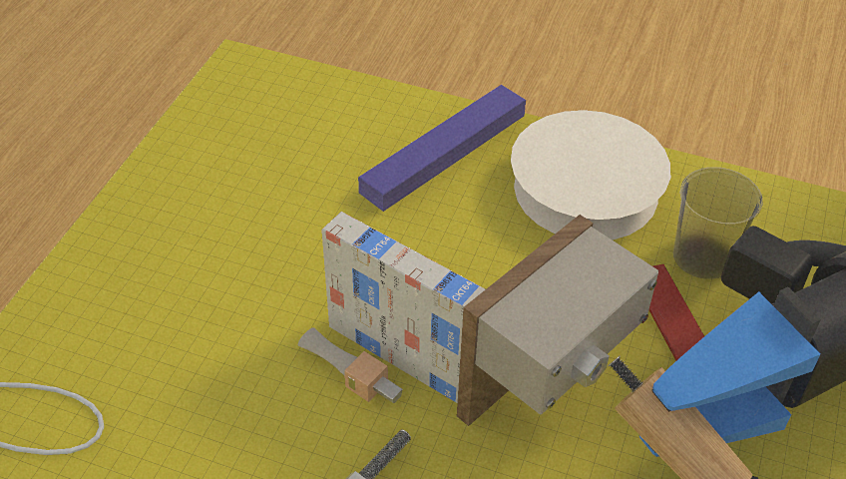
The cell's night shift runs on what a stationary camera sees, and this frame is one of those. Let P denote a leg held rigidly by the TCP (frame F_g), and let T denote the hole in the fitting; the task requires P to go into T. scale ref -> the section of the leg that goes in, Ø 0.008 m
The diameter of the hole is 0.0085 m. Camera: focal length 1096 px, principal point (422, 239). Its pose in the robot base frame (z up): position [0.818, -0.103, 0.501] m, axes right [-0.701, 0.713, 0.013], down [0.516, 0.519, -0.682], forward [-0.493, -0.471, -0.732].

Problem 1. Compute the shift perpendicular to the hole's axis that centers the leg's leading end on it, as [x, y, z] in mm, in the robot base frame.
[9.1, 0.0, -2.5]
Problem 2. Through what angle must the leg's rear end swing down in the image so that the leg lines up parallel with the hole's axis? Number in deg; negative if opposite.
-12
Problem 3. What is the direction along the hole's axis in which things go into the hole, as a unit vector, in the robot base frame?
[0.00, -1.00, 0.00]
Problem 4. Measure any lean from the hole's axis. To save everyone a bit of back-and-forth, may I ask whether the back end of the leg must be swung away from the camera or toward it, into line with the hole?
Toward
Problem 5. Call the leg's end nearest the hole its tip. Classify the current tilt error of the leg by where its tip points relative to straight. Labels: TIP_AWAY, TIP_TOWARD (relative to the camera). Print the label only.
TIP_TOWARD
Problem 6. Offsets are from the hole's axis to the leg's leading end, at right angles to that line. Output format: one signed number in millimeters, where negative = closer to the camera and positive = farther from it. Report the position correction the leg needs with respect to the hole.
-3.1
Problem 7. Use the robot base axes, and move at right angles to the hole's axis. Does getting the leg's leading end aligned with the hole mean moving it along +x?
yes
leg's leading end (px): (613, 360)
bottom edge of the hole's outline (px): (592, 379)
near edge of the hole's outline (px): (595, 370)
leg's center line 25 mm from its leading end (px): (649, 400)
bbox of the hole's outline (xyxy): [591, 364, 603, 379]
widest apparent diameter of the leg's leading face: 16 px
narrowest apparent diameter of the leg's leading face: 0 px
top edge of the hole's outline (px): (602, 364)
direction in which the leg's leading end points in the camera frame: [-0.65, -0.74, 0.18]
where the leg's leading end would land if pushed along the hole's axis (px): (609, 358)
